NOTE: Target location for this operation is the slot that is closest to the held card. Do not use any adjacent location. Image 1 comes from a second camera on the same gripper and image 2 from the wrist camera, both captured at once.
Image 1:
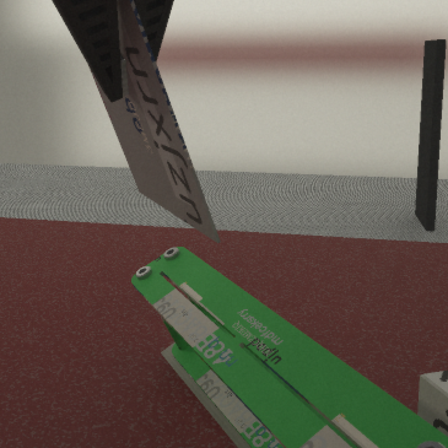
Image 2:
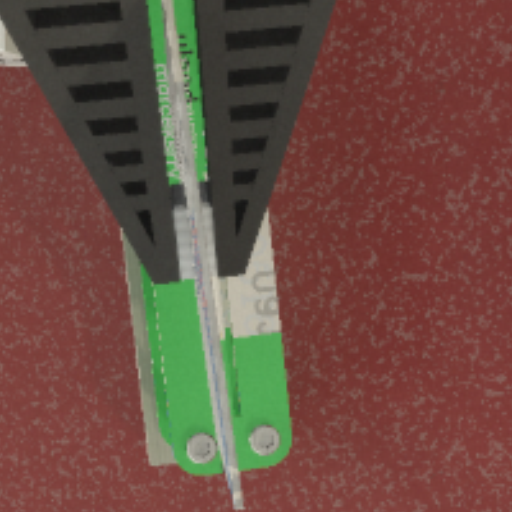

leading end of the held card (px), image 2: (196, 278)
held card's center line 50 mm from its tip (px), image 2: (198, 262)
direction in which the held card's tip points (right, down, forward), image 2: [-0.08, -0.04, 1.00]
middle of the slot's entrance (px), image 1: (192, 300)
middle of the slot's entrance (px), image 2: (222, 275)
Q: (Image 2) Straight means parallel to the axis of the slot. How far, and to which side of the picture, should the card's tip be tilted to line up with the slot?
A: 5° to the left
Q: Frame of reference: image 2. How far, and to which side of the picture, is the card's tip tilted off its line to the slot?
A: 5° to the right
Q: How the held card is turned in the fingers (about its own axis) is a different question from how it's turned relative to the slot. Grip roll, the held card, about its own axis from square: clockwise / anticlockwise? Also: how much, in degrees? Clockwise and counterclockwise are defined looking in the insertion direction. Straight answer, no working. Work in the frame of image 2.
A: anticlockwise, 1°
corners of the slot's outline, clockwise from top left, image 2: (203, 136), (210, 135), (240, 410), (233, 411)
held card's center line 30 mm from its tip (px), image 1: (140, 125)
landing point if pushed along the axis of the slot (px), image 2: (181, 277)
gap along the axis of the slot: 28.4 mm
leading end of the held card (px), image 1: (174, 214)
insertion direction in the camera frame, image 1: [0.43, 0.85, 0.31]
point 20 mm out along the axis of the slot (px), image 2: (236, 275)
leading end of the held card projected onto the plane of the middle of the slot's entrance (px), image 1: (212, 287)
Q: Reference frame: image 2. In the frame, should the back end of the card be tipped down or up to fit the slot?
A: down
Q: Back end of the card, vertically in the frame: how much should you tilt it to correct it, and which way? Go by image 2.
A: 3°, down
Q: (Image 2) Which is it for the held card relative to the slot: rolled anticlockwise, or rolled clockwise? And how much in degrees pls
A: anticlockwise, 1°
